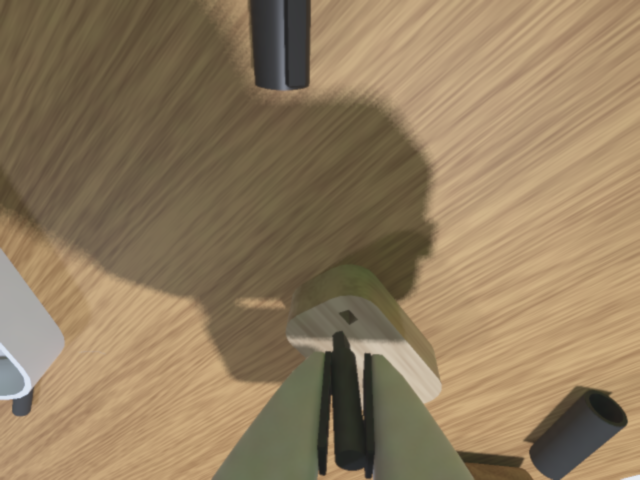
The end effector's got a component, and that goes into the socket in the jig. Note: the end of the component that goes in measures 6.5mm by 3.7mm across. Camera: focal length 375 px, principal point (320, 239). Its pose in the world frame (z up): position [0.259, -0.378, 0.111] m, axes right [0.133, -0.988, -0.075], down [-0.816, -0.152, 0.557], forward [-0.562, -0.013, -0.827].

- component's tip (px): (341, 334)
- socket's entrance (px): (348, 316)
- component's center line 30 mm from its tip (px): (348, 421)
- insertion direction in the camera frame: [0.08, -0.56, 0.83]
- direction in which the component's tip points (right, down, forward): [-0.01, -0.51, 0.86]
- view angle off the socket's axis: 46°
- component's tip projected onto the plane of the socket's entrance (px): (342, 310)
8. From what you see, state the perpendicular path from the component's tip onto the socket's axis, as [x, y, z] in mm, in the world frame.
[-2.6, -2.7, 0.0]
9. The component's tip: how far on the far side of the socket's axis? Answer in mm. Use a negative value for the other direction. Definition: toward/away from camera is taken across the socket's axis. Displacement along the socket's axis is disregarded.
-3.0
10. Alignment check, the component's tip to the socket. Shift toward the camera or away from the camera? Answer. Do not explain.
away
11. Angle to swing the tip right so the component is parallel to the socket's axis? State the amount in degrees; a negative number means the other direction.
5
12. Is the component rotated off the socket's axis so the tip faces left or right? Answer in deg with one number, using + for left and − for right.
5
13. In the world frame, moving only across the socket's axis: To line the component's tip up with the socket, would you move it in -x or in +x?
-x
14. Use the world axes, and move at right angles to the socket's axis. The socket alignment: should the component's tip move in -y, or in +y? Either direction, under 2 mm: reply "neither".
-y
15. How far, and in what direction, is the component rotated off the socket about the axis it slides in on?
11 degrees clockwise
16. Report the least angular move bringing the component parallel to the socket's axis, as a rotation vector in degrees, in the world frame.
[-4, -4, 0]
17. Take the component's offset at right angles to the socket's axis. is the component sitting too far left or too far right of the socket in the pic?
too far left
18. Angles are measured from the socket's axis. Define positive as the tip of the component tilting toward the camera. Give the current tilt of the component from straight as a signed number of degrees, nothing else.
-3
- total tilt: 6°
